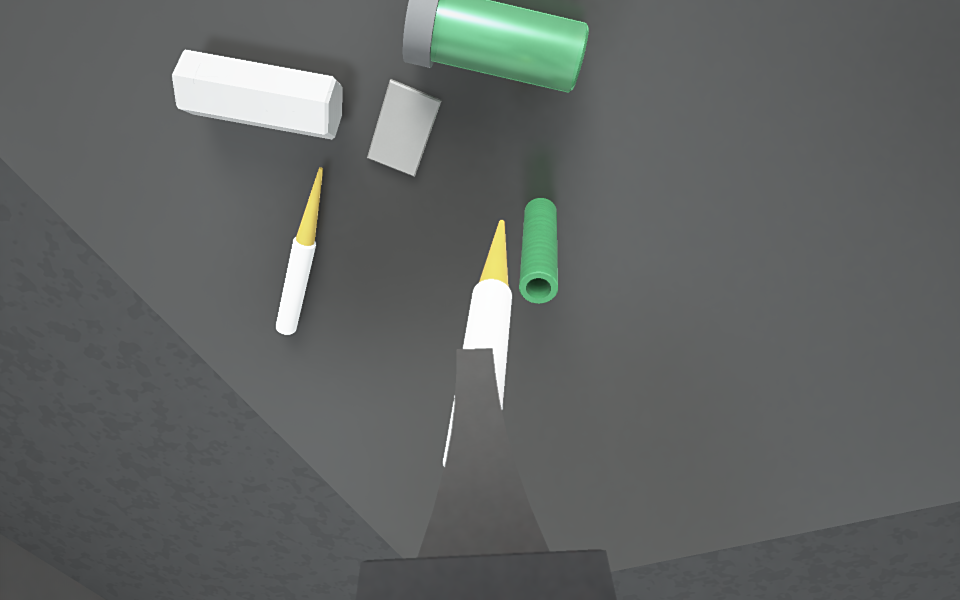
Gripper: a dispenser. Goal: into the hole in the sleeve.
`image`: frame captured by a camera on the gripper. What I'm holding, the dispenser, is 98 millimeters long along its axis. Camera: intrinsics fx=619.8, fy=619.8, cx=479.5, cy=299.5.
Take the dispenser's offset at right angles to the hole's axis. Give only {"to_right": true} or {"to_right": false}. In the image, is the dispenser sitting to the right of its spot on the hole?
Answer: {"to_right": false}
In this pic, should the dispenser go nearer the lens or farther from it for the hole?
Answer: Farther
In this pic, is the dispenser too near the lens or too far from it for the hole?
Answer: Too near
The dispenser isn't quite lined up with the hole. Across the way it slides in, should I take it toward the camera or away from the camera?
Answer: away
